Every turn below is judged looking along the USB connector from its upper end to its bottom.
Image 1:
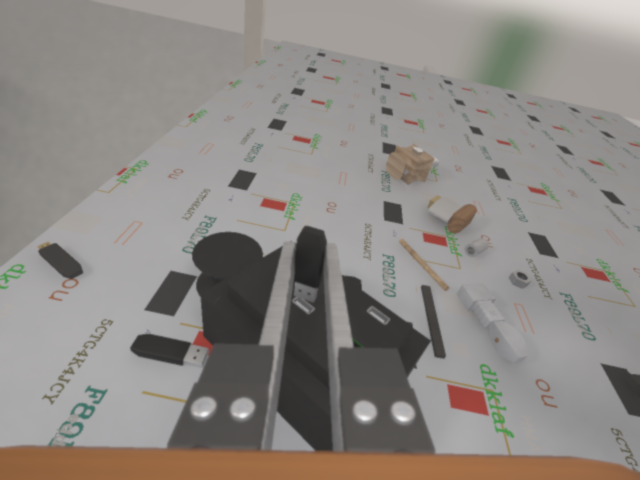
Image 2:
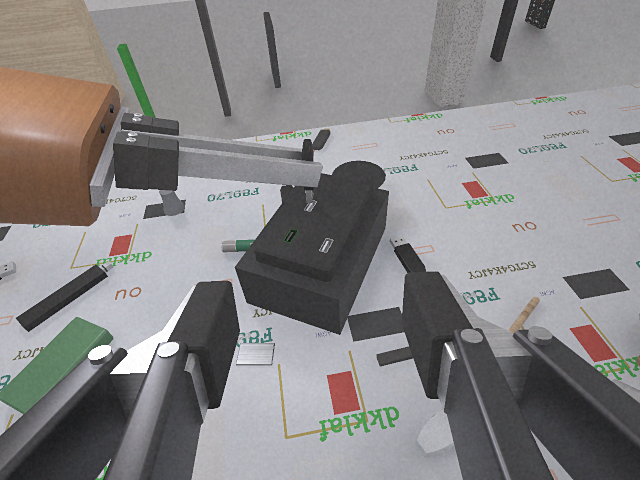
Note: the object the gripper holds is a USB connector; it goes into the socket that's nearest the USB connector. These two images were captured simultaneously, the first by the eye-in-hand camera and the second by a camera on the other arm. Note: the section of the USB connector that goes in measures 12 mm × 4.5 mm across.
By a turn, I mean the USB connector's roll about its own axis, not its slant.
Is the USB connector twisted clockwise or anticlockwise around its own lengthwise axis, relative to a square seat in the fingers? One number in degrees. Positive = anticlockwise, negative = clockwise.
-19.8
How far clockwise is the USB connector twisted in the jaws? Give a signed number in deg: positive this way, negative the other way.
+19.8
